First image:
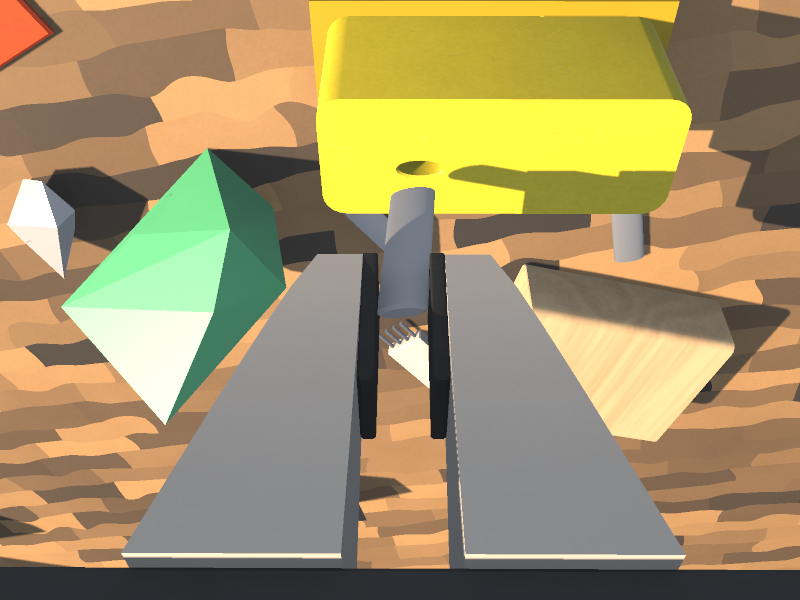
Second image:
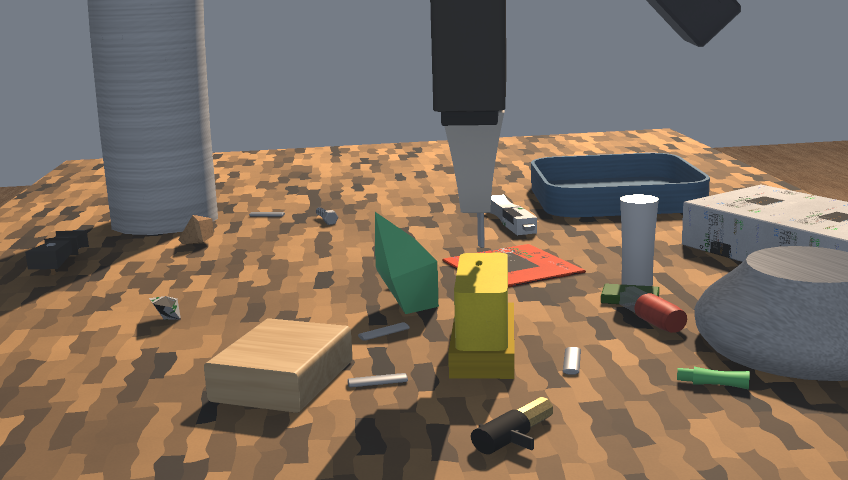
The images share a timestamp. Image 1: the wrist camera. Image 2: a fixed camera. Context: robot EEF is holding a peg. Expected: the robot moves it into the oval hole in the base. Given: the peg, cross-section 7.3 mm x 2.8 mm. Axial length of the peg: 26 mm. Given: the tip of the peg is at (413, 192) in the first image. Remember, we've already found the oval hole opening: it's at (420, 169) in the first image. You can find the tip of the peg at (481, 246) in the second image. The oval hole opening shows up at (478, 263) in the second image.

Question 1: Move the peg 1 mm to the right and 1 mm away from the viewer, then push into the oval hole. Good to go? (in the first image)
Not yet. Swing the peg's rear end 4° to the right, pivoting on its leading end. Roll it 14° clockwise, as seen from its rear end. Then make that move, and push it straight in.
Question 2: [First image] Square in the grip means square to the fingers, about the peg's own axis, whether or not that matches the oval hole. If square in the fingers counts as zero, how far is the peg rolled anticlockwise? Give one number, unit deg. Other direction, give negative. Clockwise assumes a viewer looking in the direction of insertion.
+14
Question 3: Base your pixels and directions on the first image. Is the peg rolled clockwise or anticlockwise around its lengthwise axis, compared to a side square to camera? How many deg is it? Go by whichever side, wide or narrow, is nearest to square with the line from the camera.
anticlockwise, 18°
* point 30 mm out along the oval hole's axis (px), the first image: (423, 298)
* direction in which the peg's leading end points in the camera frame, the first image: [0.07, -0.73, 0.68]
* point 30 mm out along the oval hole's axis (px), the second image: (477, 201)
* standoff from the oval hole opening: 8 mm
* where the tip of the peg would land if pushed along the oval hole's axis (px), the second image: (481, 262)
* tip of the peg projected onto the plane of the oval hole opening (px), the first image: (412, 163)
